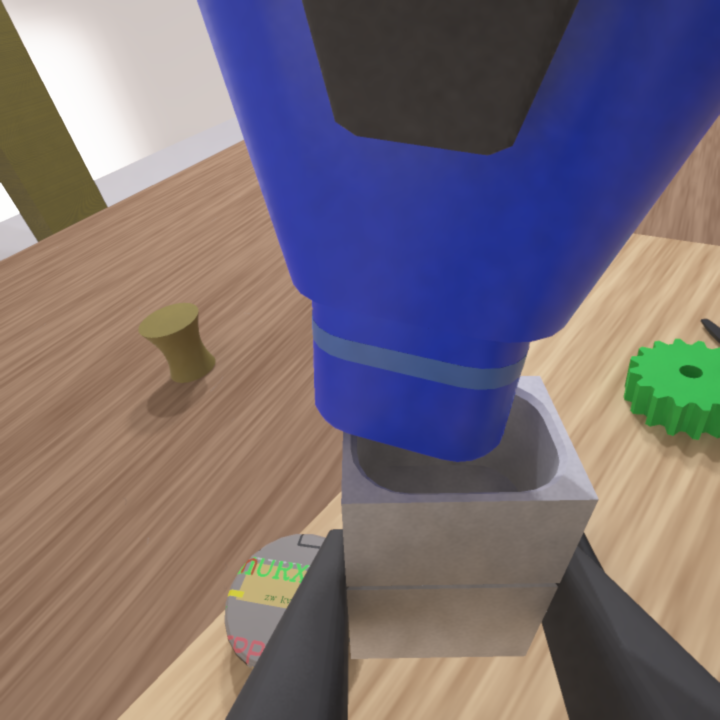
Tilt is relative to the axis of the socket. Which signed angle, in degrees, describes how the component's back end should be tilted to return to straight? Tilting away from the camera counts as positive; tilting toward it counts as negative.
-2.3°
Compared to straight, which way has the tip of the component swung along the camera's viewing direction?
Toward the camera
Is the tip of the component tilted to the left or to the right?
The tip is tilted to the left.
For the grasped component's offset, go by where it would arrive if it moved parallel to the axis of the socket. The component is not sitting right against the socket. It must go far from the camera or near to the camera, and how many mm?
Near to the camera, by 3.2 mm.
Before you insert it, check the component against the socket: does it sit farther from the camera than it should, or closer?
Farther
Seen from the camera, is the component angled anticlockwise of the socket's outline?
No
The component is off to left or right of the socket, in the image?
Left
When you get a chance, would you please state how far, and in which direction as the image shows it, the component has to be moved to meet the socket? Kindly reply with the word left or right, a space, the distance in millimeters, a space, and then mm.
right 7.6 mm
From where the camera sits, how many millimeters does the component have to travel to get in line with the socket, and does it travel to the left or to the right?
7.6 mm, to the right
